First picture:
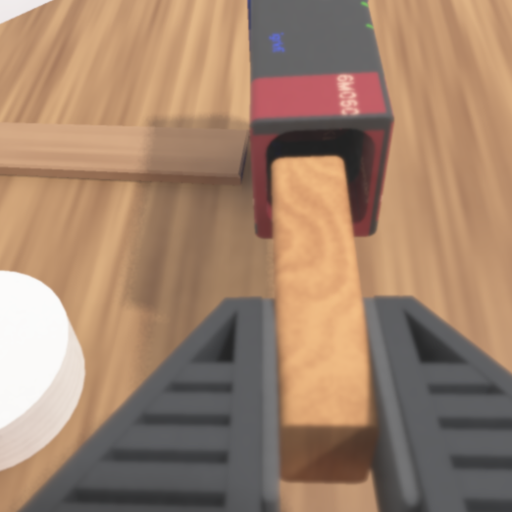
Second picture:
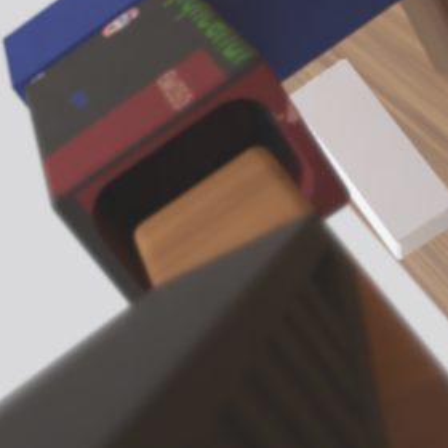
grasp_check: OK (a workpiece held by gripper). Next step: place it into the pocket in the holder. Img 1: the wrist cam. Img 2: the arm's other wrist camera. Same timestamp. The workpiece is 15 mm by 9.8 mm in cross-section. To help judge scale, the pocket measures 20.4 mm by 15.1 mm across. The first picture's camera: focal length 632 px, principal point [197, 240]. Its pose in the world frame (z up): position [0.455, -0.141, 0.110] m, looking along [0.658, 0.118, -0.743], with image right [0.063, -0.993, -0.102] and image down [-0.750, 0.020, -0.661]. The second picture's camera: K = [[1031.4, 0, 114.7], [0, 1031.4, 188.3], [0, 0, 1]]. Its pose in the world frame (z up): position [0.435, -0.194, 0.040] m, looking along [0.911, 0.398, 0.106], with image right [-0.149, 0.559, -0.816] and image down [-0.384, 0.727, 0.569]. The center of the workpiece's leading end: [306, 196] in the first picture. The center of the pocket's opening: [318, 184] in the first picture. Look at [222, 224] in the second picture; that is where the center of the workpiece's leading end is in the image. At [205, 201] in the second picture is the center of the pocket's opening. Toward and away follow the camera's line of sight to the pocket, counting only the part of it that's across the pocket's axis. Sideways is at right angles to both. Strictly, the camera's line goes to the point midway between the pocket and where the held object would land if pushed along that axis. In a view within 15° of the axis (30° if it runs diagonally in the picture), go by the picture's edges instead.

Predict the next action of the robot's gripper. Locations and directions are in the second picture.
It's lined up and straight, so push it straight in.
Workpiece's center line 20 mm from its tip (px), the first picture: [314, 309]
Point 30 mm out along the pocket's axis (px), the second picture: [302, 370]
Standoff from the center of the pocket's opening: 2 mm
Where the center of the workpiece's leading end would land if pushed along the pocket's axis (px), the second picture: [216, 214]
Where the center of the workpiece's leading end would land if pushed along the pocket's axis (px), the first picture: [305, 185]
